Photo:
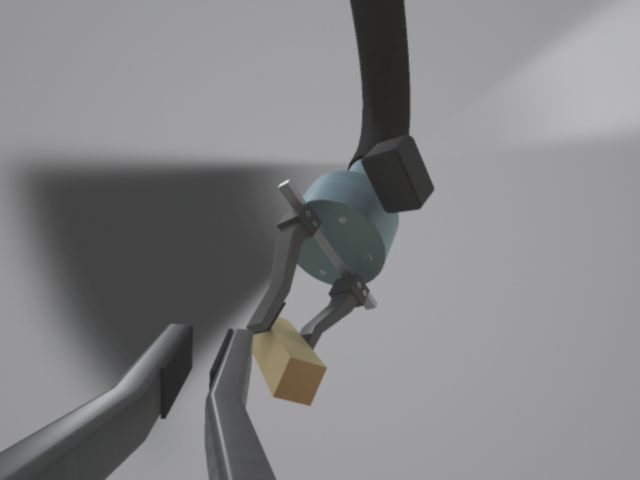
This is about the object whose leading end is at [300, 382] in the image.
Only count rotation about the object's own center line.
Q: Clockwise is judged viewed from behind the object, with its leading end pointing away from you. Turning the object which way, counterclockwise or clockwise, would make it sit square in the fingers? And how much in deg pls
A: 28.7° counterclockwise
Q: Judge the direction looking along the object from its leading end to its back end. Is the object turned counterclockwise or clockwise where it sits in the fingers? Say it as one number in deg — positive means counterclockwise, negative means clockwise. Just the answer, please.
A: 28.7
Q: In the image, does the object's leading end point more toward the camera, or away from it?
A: toward
